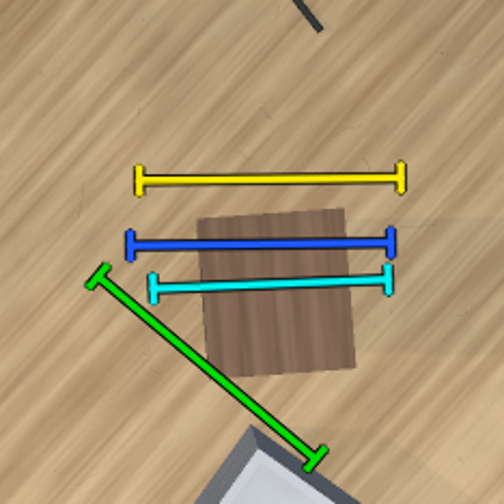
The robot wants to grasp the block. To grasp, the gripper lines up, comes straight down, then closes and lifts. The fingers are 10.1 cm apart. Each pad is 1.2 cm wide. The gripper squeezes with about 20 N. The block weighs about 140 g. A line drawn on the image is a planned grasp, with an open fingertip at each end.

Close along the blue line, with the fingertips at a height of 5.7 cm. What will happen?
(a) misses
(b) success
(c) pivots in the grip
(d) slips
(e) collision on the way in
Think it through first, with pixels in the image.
Open fingertips: [130, 245] and [391, 242]
Way in: clear.
The fingers overlap it by 2.4 cm from their tips.
Width at the pads: 5.2 cm
Once gripped, the pads press on it about 5° from head-on.
Weight: about 140 g
Center of mass: [264, 287], 1.8 cm horizontally from the middle of where it's gripped
The pads can hold that.
Answer: b
